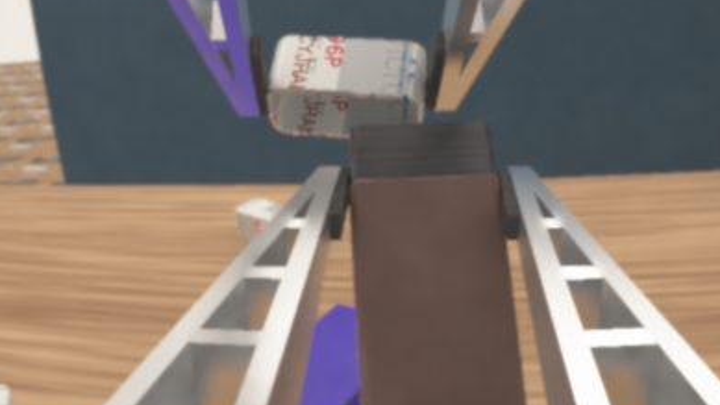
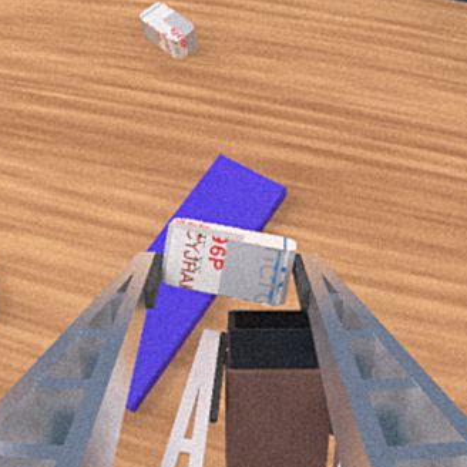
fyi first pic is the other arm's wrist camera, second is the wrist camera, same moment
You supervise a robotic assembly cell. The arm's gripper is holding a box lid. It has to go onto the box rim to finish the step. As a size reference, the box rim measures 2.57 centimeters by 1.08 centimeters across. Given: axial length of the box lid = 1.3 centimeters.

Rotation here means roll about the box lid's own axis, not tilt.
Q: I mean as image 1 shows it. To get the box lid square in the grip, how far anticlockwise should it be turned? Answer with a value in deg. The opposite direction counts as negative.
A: -4.9
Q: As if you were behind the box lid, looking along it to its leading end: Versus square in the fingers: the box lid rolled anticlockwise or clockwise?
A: clockwise
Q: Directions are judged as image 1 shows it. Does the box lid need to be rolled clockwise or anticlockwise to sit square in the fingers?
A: clockwise
